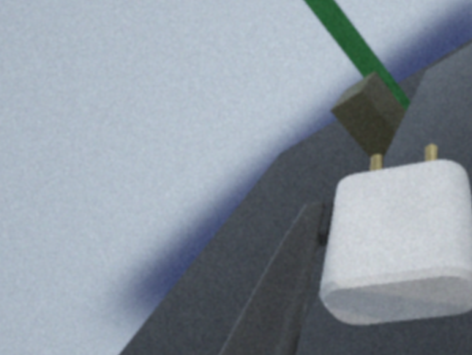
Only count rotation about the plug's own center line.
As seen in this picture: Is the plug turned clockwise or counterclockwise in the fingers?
Counterclockwise
